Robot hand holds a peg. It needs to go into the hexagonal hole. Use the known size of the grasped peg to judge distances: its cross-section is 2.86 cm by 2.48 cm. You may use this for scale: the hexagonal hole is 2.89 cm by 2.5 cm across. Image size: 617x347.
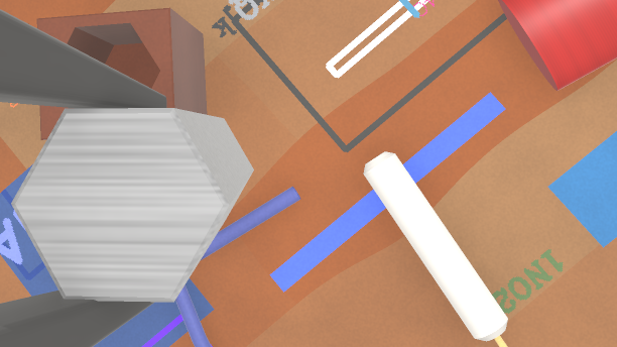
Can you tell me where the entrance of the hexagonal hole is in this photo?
(104, 74)
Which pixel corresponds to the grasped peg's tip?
(195, 169)
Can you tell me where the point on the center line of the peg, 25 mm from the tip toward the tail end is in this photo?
(183, 174)
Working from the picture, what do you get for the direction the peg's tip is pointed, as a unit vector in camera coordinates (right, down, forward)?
[0.11, 0.04, 0.99]
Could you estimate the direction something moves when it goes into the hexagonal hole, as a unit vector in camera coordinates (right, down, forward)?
[0.19, 0.07, 0.98]
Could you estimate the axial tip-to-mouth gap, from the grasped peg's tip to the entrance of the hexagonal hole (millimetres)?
1.3
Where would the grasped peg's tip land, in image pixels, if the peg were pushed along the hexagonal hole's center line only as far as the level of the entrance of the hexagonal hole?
(196, 169)
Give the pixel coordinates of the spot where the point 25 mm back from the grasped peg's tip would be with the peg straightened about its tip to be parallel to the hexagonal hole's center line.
(174, 171)
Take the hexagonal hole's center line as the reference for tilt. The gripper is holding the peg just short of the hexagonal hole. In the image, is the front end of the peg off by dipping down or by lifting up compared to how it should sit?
up
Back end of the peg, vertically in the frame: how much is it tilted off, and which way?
2°, down
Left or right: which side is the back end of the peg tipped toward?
Right
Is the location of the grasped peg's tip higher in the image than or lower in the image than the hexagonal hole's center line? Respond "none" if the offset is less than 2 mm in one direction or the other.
Lower
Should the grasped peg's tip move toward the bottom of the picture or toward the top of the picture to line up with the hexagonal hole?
Up
